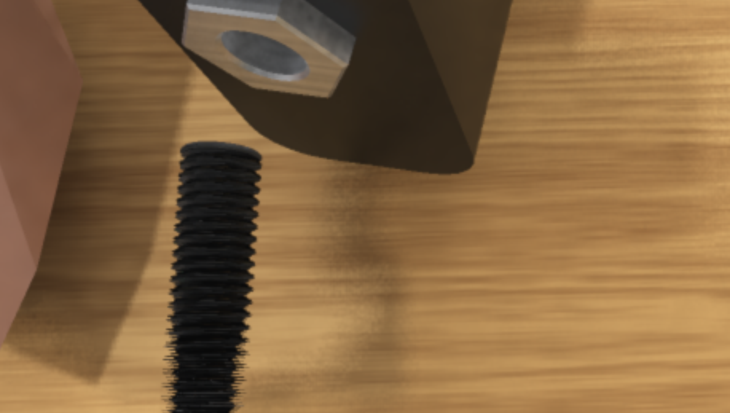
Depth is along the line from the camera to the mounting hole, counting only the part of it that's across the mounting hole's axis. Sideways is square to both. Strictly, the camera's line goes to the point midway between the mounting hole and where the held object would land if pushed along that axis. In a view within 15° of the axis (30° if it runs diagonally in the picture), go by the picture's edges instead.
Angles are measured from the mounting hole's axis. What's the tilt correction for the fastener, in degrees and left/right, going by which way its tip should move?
13° right

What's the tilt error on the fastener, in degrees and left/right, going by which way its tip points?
13° left

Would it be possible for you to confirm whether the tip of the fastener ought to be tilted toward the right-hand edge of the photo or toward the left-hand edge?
It ought to be tilted toward the right-hand edge.

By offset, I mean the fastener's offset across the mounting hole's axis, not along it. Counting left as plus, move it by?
-0.8 mm

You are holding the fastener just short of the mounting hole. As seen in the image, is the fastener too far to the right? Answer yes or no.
No

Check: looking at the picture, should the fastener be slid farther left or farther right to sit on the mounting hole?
Farther right

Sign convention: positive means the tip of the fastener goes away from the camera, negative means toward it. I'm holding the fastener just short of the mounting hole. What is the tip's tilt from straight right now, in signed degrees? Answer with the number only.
-4

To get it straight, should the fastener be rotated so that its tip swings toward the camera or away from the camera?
Away from the camera

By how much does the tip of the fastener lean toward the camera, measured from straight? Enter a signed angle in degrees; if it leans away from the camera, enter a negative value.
4°
